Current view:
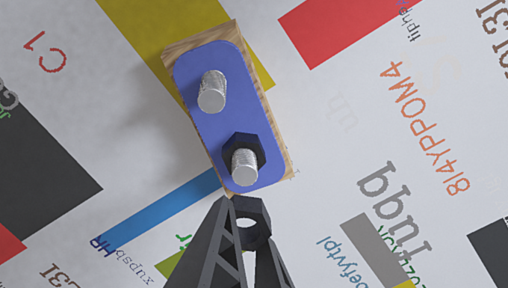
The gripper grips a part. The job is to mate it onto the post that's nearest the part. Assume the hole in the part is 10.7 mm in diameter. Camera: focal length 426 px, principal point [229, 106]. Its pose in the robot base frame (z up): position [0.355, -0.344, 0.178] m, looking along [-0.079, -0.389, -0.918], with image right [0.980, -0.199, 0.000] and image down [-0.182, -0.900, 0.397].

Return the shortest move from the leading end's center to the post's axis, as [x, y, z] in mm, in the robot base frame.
[1.6, 3.4, 0.0]
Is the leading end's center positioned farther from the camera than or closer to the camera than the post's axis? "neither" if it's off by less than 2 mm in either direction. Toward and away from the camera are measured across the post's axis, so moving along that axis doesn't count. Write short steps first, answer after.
Leading end at [244, 214], post at [245, 176]
Gap along the axis ≈ 18.3 mm
Pushed straight on, it lands at [242, 184]
Its miss has a component of 8.1 px farther from the camera
Scale that way ≈ 2.24 px/mm
Offset = 8.1 / 2.24 = 3.6 mm
Answer: Farther
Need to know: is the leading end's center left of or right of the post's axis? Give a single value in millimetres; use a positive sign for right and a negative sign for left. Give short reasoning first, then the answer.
Leading end at [244, 214], post at [245, 176]
Gap along the axis ≈ 18.3 mm
Pushed straight on, it lands at [242, 184]
Its miss has a component of 2.9 px left
Scale that way ≈ 2.63 px/mm
Offset = 2.9 / 2.63 = 1.1 mm
Answer: -1.1
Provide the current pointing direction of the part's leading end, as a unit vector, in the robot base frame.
[0.04, 0.01, -1.00]
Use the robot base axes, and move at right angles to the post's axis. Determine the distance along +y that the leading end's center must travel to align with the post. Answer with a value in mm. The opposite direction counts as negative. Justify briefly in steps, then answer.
Move right ≈ 1.1 mm, along [0.99, -0.14, 0.00]
Move farther from the camera ≈ -3.6 mm, along [-0.14, -0.99, 0.00]
y: 1.1 × -0.14 + -3.6 × -0.99 = 3.4 mm
Answer: 3.4
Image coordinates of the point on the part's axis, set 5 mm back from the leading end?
[244, 224]
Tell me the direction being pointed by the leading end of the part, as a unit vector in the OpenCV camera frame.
[0.03, -0.41, 0.91]
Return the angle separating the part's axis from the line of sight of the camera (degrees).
39°
